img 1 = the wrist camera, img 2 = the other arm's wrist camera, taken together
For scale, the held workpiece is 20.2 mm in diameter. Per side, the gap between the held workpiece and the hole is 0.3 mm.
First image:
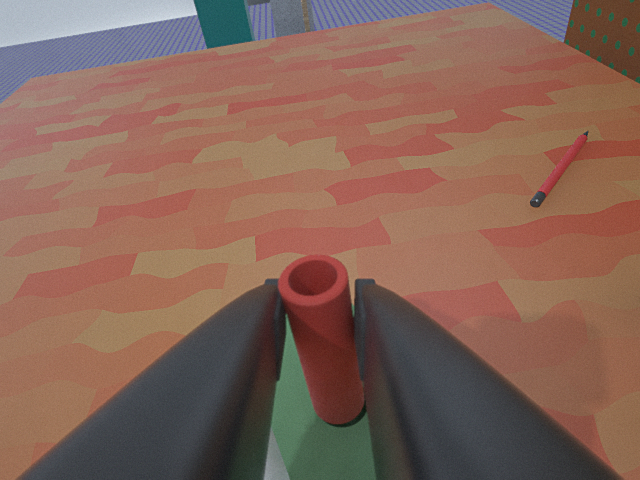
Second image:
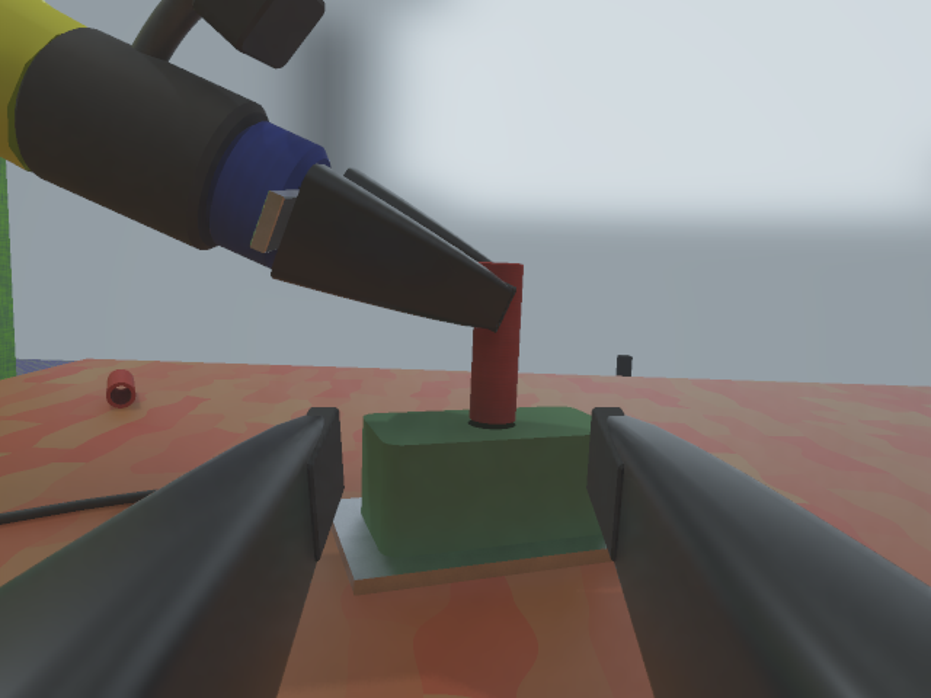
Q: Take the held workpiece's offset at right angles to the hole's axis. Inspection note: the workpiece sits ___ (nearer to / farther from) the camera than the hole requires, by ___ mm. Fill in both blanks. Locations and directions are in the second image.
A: Farther from, 1.3 mm

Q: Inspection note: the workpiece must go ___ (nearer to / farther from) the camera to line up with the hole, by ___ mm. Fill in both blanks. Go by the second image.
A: Nearer to, 1.3 mm

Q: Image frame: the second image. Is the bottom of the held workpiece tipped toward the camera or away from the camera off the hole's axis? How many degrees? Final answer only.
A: toward, 1°
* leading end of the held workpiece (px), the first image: (338, 398)
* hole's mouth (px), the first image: (342, 401)
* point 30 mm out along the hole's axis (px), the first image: (333, 357)
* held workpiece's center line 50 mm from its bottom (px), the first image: (320, 315)
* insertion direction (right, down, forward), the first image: [0.13, 0.75, 0.65]
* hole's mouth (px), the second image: (491, 423)
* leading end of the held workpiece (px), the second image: (492, 418)
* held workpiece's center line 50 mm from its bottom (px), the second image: (498, 303)
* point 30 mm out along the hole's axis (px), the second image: (494, 355)
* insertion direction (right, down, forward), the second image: [-0.04, 0.99, 0.12]
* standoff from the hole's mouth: 2.0 mm
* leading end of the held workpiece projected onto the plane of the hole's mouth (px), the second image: (492, 422)
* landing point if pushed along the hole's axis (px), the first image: (338, 401)
